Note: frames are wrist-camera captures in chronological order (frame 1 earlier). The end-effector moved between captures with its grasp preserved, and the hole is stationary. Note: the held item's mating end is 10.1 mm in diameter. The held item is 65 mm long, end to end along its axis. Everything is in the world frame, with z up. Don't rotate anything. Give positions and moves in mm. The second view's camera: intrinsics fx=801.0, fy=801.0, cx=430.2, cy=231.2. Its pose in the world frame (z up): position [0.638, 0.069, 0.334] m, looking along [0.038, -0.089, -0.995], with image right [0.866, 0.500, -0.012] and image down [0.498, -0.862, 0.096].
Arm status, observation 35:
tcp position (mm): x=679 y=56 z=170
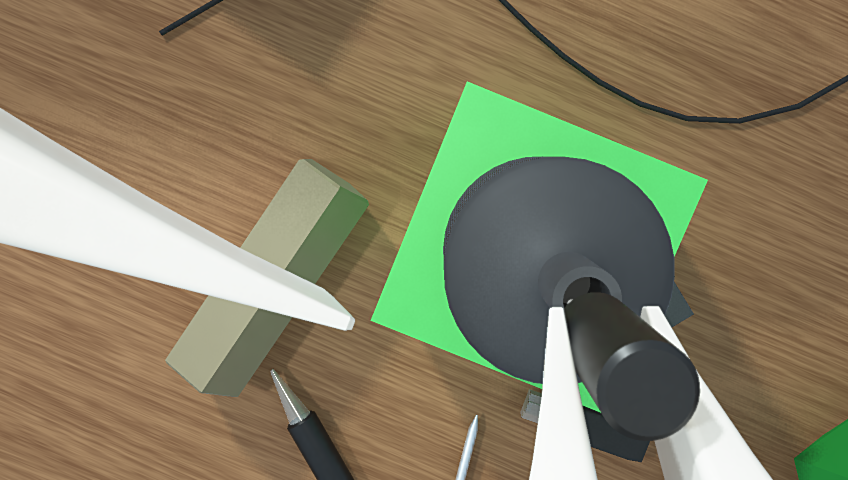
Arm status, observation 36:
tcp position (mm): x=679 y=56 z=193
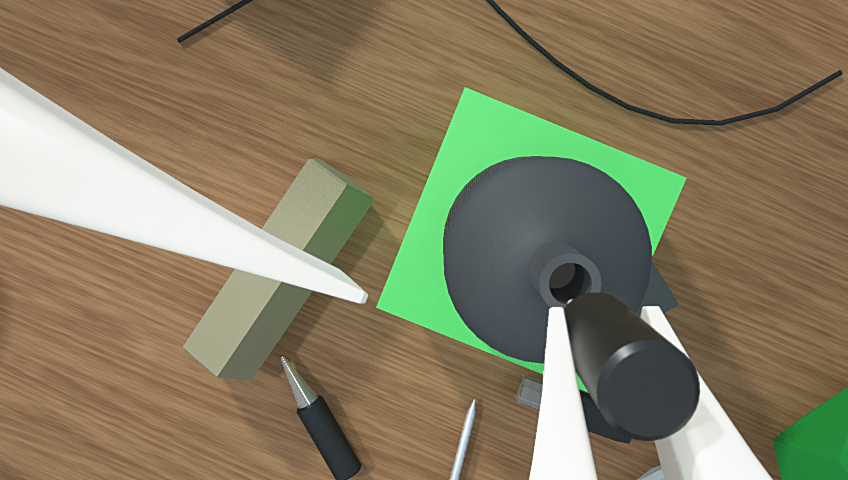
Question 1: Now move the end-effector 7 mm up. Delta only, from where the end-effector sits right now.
x=0 y=0 z=7
